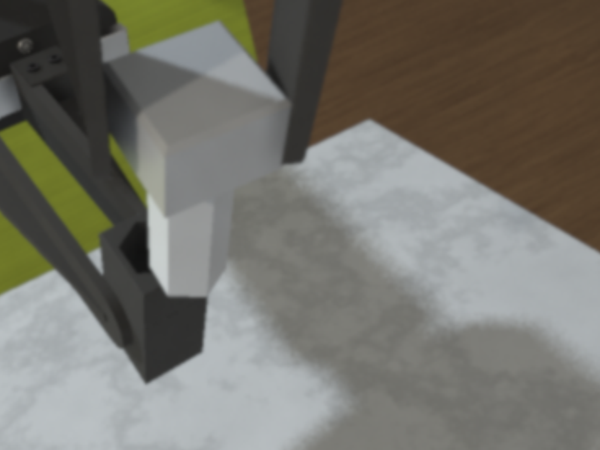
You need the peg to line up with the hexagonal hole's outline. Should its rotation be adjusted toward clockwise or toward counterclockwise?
It should be adjusted toward counterclockwise.
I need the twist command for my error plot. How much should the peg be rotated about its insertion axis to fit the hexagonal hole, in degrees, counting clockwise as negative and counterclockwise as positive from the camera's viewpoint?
4°
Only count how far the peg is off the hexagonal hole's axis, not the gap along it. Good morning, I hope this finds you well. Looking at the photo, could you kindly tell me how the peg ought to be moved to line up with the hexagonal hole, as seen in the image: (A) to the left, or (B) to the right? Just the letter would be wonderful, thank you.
A
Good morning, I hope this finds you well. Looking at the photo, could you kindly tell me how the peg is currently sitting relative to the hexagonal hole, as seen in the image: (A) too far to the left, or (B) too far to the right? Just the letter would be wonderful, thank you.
B
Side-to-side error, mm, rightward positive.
7 mm
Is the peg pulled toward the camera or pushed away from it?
pulled
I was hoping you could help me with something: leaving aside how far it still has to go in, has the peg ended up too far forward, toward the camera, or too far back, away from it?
forward
